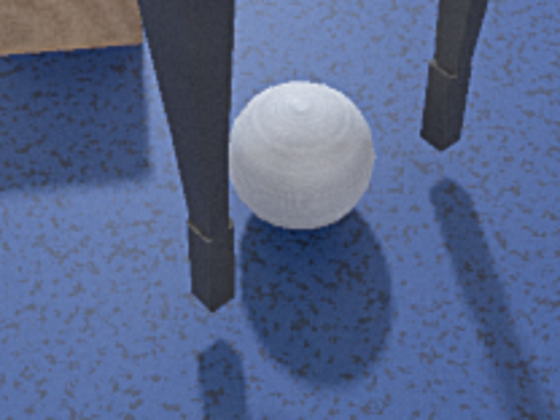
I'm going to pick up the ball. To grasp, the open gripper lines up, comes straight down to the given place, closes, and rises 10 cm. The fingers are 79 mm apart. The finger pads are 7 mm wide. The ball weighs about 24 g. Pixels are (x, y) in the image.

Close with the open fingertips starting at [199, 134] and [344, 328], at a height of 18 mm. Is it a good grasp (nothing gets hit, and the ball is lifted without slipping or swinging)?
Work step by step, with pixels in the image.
Way in: clear.
The fingers overlap it by 16 mm from their tips.
They only catch its edge, so the first finger pushes it aside.
Answer: No.
